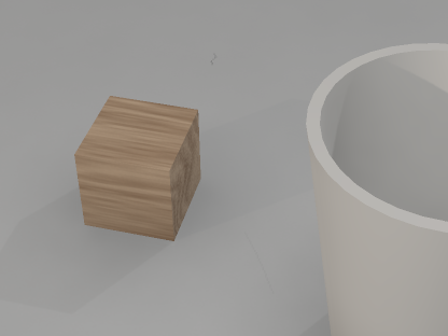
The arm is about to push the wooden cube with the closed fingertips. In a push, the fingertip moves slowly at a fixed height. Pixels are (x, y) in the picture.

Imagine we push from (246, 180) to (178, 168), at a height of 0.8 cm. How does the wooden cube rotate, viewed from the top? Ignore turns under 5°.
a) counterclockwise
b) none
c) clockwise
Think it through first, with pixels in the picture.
In the picture, it goes mostly left.
The center of mass is at (141, 167). Projected to the push's height, it's at (143, 184).
The push's line passes above the center of mass.
Pushing left, above the center of mass, turns it counterclockwise.
Answer: a
